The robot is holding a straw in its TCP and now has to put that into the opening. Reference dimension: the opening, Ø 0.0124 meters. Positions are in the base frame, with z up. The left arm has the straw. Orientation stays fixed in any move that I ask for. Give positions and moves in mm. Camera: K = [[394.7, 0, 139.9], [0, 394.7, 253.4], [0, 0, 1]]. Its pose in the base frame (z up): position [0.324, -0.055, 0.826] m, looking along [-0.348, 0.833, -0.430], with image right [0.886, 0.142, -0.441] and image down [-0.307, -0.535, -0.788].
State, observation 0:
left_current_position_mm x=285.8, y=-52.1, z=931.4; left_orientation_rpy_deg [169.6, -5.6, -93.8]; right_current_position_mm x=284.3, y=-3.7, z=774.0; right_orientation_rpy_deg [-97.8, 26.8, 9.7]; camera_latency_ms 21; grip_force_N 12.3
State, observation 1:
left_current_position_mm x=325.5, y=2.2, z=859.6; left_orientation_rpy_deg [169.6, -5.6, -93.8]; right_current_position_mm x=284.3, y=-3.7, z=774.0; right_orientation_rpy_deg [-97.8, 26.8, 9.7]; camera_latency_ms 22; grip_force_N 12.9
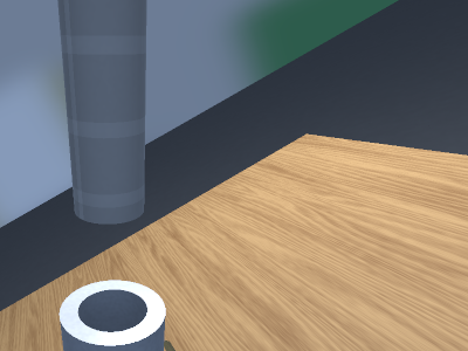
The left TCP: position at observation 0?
x=285.8, y=-52.1, z=931.4
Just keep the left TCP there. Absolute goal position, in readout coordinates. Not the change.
x=325.5, y=2.2, z=859.6
